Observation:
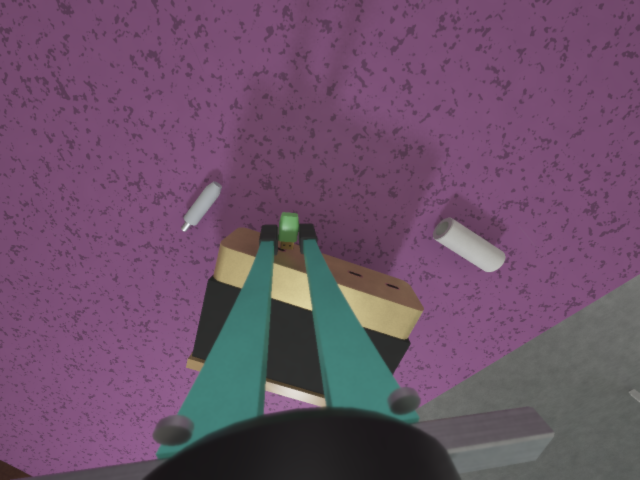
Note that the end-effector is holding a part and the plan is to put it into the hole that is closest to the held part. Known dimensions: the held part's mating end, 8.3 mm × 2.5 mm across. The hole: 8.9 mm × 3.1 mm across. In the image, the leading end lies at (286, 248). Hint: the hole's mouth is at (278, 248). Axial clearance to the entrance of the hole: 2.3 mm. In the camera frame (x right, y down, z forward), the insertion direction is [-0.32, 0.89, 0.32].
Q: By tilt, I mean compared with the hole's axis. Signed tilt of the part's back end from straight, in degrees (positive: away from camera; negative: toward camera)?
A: -15°
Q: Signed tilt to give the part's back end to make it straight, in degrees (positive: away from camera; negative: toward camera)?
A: +15°
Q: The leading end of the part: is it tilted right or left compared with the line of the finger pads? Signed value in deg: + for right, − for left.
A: -6
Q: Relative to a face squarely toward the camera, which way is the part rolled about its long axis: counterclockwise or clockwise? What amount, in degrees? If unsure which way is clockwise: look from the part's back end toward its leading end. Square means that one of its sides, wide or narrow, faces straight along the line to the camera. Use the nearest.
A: Unclear from this view: somewhere between 7° clockwise and 29° counterclockwise. A closer look or another angle would help.
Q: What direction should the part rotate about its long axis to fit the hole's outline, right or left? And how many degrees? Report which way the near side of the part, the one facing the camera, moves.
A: Hard to tell from this view: probably between 41° left and 5° left. I'd look again from closer, or from another side.
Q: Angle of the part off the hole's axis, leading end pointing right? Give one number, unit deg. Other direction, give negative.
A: 10
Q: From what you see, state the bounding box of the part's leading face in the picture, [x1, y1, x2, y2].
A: [280, 246, 293, 249]
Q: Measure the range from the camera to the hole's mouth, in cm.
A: 16.1 cm
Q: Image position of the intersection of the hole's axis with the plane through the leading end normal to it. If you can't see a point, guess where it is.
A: (279, 245)
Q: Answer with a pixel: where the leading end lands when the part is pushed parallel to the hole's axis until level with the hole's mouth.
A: (285, 251)
